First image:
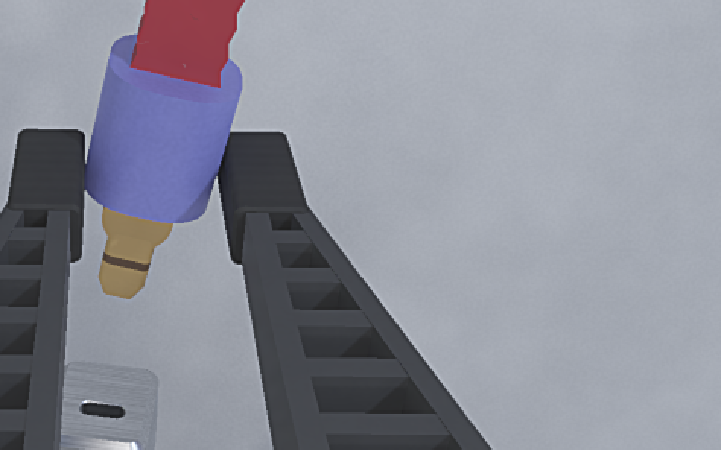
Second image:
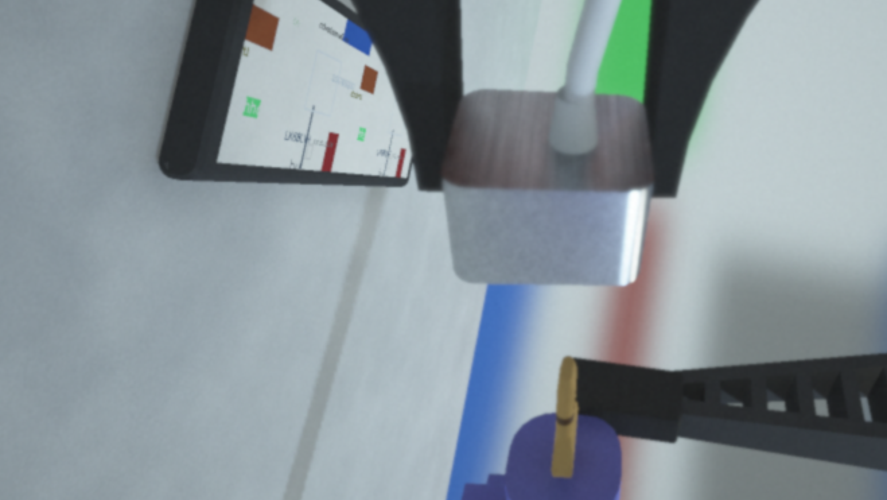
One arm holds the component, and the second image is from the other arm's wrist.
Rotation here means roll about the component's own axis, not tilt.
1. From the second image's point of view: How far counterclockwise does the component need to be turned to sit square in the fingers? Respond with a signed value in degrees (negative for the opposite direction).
-6
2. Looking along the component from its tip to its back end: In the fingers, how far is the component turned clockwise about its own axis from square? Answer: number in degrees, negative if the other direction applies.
-6
